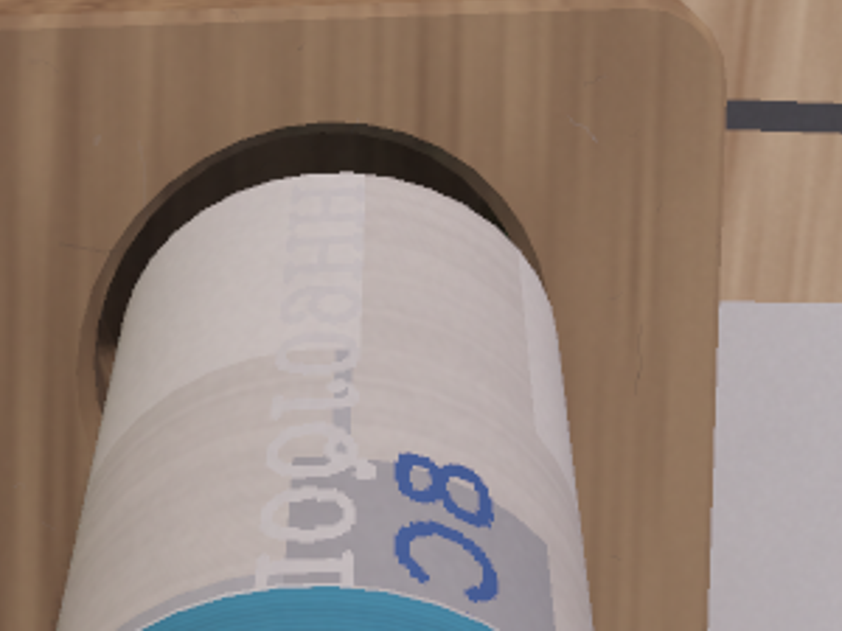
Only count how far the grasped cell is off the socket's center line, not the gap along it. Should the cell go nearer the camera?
No
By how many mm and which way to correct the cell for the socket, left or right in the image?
1.5 mm left
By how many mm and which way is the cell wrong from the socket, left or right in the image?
1.5 mm right
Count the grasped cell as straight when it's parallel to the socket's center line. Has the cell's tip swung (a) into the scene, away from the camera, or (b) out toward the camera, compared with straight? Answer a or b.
b
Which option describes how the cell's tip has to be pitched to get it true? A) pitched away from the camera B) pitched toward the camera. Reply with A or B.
A
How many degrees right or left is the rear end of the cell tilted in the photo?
12° left.
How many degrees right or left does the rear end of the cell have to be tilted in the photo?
12° right.
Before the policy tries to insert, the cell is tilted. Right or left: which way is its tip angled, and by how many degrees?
Right, 12 degrees
